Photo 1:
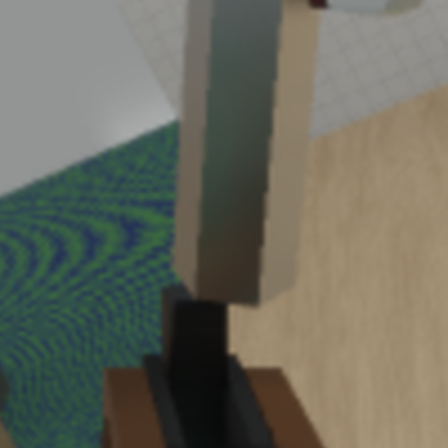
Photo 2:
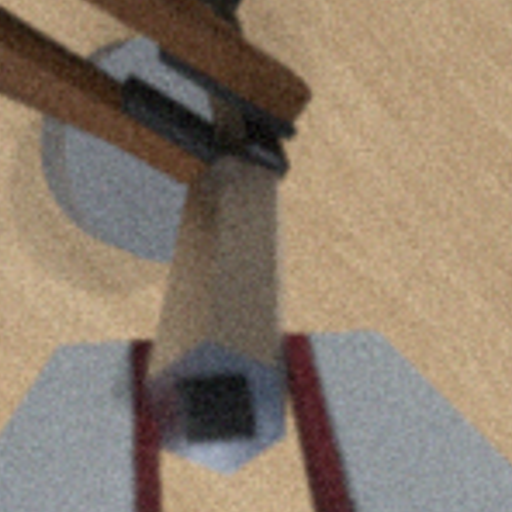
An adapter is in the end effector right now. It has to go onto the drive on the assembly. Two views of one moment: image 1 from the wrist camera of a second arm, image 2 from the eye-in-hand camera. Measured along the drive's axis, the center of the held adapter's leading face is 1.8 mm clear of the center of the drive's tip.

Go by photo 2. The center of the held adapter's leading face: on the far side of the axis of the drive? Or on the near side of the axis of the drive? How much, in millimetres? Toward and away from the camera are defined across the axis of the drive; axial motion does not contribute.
far side, 1.7 mm

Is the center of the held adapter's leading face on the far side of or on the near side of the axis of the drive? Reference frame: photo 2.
far side

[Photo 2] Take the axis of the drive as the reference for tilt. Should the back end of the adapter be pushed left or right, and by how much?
Right, 7°

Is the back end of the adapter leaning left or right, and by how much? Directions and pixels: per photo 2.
Left, 7°

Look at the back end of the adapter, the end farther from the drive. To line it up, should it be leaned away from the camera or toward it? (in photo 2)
Away
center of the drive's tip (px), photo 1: (195, 291)
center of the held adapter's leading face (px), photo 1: (233, 279)
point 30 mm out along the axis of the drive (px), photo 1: (200, 20)
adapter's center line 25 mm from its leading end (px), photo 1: (248, 62)
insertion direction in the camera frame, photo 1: [0.00, 0.99, 0.15]
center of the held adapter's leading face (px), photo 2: (236, 202)
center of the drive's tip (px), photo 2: (259, 176)
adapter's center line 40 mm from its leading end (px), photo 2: (219, 378)
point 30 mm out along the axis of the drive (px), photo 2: (299, 314)
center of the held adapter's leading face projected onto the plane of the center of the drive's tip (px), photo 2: (234, 195)
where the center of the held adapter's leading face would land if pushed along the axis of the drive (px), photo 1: (232, 295)
